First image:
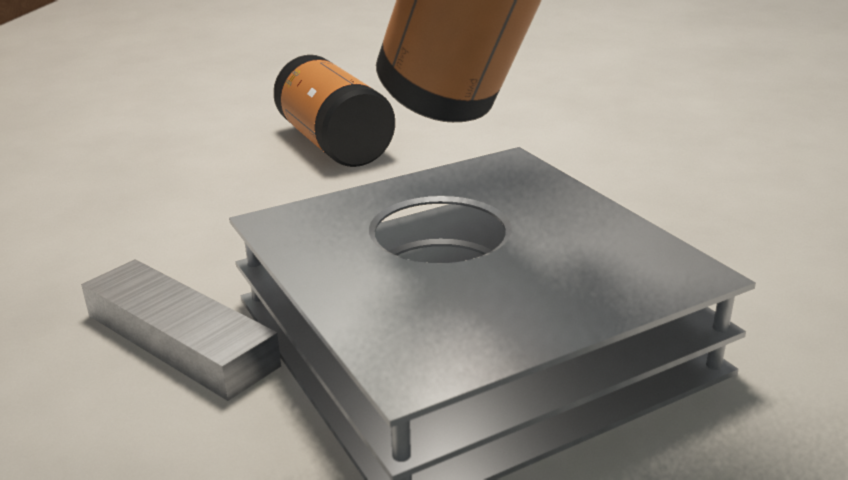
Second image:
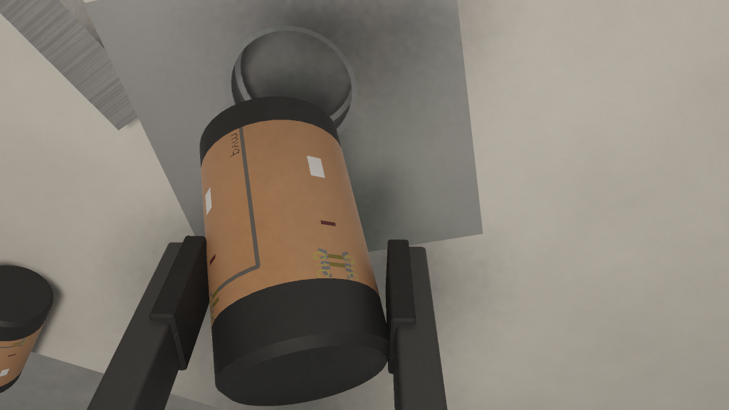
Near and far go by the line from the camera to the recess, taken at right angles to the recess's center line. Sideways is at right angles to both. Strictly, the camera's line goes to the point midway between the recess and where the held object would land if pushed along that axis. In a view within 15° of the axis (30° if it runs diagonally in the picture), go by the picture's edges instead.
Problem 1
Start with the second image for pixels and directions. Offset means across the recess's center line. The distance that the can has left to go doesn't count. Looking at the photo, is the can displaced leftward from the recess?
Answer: Yes

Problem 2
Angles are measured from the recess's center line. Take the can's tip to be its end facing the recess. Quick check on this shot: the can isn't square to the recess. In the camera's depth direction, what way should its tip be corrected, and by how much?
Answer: Away from the camera, 16°

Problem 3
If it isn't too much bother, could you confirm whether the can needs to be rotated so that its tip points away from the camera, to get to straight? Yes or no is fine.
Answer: Yes

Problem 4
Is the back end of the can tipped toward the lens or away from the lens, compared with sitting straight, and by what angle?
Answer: Away from the lens, 16°

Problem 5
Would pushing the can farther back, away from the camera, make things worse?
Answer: No

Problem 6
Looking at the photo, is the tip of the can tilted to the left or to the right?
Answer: To the left.
